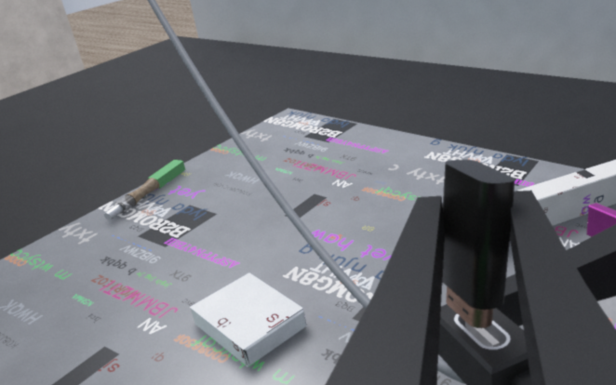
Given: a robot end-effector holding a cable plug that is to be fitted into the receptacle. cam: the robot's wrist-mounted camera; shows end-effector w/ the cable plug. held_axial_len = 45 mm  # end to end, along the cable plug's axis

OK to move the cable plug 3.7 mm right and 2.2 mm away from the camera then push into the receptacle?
Not yet. Swing the cable plug's rear end 7.6 deg left and 5.8 deg toward the camera, pivoting on its leading end. Then make that move, and slide it straight in.
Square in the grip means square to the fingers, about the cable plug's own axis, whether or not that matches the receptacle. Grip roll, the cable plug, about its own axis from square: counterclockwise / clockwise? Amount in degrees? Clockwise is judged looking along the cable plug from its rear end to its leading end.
30.0 deg counterclockwise
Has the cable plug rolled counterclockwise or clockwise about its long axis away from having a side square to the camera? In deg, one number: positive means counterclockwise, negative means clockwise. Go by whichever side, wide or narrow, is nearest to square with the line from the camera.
+32.0
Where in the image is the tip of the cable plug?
(468, 312)
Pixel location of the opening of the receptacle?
(481, 328)
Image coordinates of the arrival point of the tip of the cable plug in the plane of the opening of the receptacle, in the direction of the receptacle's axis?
(469, 333)
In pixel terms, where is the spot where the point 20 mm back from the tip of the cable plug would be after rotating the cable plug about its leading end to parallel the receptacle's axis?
(463, 254)
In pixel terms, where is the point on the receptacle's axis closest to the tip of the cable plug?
(480, 307)
